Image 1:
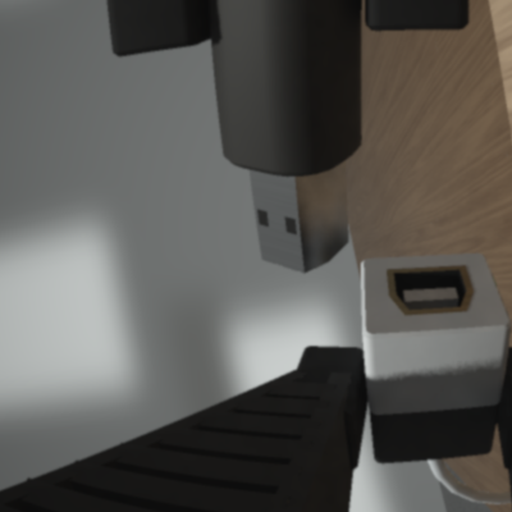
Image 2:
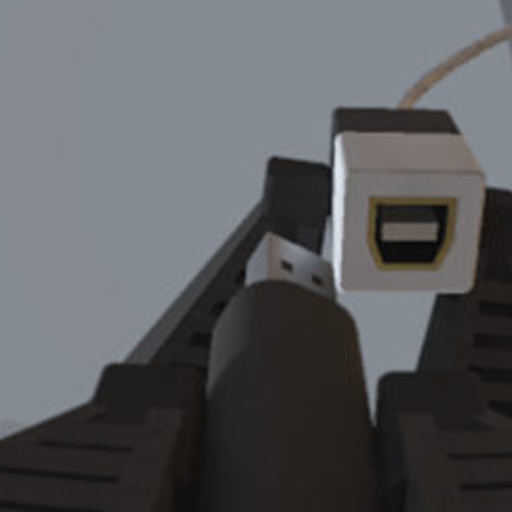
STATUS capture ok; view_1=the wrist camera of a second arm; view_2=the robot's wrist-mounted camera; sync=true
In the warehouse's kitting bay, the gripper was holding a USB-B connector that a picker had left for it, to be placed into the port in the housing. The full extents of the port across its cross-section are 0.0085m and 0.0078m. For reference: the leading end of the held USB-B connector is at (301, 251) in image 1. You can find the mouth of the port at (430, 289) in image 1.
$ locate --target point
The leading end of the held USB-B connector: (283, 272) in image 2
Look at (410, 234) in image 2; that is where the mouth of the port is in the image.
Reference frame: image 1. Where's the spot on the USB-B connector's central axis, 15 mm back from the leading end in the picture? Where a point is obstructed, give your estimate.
(290, 121)
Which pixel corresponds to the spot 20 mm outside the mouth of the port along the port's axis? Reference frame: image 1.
(434, 129)
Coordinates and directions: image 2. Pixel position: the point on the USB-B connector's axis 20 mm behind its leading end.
(286, 386)
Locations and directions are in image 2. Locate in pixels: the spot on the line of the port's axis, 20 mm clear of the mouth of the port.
(437, 325)
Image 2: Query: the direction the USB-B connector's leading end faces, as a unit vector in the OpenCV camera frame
[-0.05, -0.37, 0.93]
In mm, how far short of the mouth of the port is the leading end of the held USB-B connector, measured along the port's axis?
7.0 mm
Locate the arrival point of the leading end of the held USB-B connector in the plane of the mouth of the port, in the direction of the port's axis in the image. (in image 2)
(284, 243)
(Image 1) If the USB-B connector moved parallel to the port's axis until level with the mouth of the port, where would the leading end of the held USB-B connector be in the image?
(308, 301)
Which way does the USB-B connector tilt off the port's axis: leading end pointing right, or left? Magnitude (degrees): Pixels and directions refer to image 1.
left, 1.1 degrees
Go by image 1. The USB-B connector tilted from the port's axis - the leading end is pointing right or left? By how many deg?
left, 1.1 degrees
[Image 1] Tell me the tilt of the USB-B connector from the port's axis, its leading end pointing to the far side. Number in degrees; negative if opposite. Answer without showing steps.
2.3
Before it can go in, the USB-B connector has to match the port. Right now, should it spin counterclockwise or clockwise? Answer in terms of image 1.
counterclockwise
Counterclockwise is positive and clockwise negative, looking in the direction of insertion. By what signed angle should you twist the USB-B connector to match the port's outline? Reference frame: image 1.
+28.8°
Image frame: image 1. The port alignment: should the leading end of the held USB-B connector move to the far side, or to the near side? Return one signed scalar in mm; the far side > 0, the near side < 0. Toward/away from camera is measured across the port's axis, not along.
1.3
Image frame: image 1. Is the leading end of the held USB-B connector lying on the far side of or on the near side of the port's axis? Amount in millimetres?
near side, 1.3 mm
